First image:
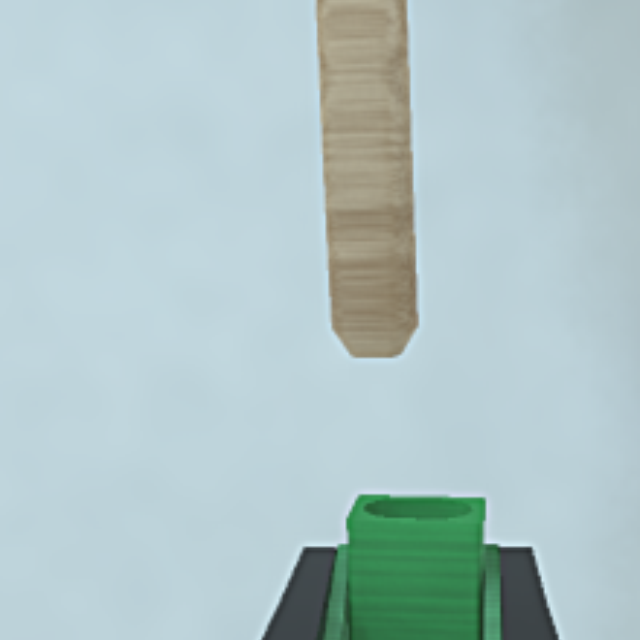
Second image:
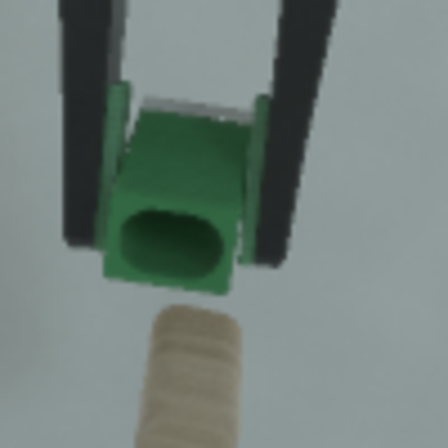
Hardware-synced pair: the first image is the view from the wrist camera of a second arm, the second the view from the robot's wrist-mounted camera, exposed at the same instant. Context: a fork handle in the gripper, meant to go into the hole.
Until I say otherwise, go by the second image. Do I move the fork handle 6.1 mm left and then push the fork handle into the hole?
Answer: Not yet. Tilt the fork handle's tail end 6° away from the camera, pivoting on its leading end. Twist it 4° counterclockwise, as seen from its tail end. Then make that move, and guide it straight in.
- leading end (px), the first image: (376, 353)
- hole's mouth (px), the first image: (417, 508)
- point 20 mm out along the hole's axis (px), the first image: (418, 369)
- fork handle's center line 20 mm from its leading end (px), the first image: (369, 212)
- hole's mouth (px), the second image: (170, 244)
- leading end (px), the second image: (198, 322)
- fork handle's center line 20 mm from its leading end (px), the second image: (193, 378)
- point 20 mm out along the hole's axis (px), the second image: (156, 303)
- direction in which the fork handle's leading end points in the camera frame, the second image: [0.02, -0.44, 0.90]
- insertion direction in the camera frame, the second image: [0.07, -0.52, 0.85]
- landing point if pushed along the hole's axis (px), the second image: (210, 257)
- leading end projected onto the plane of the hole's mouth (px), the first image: (376, 505)
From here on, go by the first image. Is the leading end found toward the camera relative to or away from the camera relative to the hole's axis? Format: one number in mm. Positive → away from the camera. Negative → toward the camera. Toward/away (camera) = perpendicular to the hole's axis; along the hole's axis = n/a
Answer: +1.6
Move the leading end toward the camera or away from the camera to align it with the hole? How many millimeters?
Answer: 1.6 mm toward
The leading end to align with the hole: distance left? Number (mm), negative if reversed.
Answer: -5.9
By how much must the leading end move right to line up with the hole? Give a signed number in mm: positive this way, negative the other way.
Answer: +5.9
